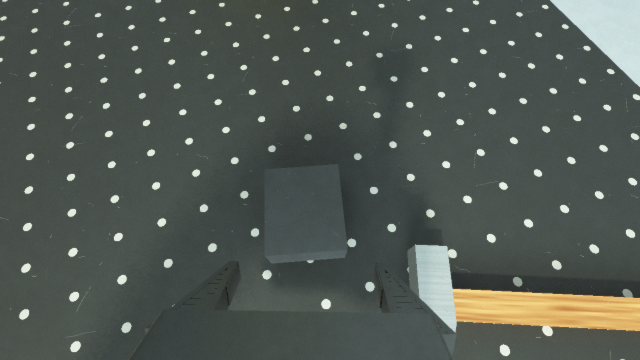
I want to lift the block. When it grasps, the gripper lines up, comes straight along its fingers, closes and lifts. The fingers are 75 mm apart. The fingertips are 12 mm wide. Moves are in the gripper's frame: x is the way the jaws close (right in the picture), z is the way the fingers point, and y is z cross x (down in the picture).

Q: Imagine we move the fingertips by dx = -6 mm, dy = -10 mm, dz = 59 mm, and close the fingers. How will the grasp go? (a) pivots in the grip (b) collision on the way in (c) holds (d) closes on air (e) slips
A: c

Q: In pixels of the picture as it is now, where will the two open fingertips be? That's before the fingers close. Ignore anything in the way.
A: [252, 208] and [355, 209]

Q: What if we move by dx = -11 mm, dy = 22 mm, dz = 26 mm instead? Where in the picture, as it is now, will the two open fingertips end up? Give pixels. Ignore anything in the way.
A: [236, 271] and [348, 273]

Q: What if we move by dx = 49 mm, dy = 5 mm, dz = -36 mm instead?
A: [328, 331] and [495, 334]

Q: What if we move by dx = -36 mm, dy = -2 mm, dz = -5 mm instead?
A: [170, 272] and [308, 274]
